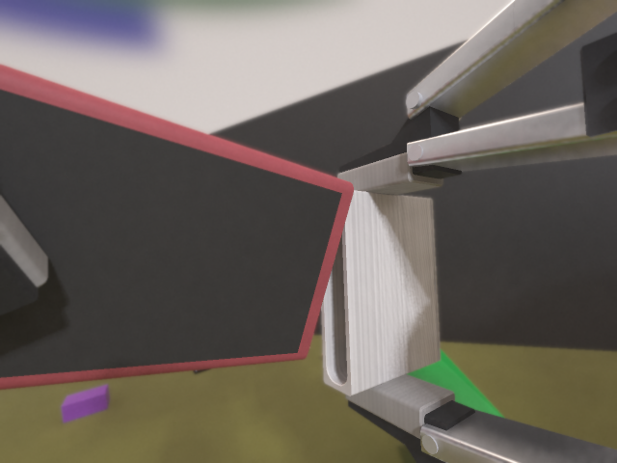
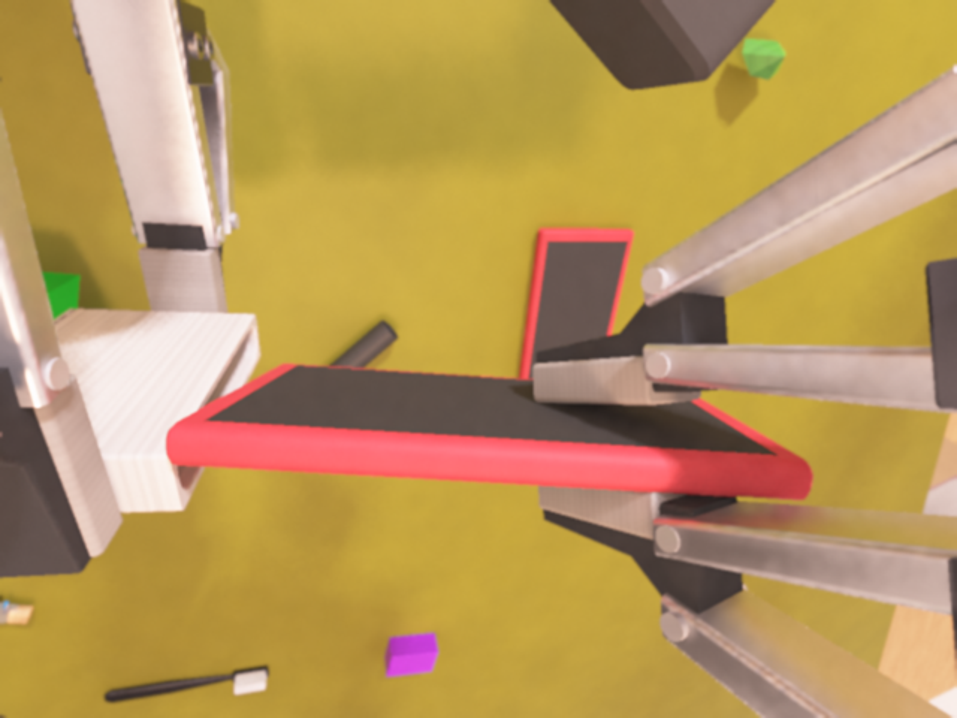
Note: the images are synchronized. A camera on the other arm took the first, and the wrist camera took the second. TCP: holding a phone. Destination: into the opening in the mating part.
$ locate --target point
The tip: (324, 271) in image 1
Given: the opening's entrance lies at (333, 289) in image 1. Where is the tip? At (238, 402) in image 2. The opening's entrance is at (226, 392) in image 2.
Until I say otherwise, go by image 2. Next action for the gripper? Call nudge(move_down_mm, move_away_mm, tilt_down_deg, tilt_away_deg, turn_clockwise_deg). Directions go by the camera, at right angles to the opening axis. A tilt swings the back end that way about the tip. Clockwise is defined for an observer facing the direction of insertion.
nudge(-2.3, 5.7, -3, 8, -17)

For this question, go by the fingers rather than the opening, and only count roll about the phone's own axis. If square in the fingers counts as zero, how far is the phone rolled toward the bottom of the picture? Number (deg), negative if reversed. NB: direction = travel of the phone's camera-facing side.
13.3
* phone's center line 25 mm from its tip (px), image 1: (253, 264)
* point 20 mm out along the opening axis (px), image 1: (280, 296)
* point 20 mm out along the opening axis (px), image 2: (312, 393)
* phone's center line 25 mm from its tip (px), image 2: (347, 409)
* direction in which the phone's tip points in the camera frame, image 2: [-1.00, -0.06, -0.03]
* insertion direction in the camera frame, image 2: [-0.98, -0.02, -0.18]
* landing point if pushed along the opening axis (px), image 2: (217, 402)
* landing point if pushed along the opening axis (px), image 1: (334, 270)
